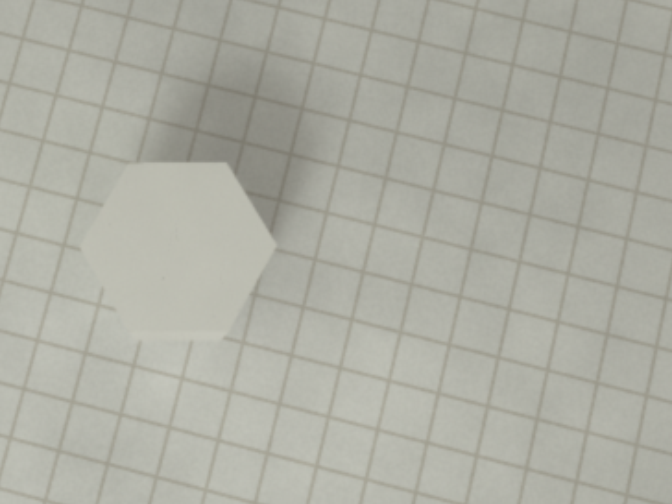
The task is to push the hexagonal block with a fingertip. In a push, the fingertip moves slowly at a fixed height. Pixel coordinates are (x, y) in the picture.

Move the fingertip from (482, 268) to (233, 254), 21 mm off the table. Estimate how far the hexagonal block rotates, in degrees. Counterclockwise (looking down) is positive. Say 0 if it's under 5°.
0
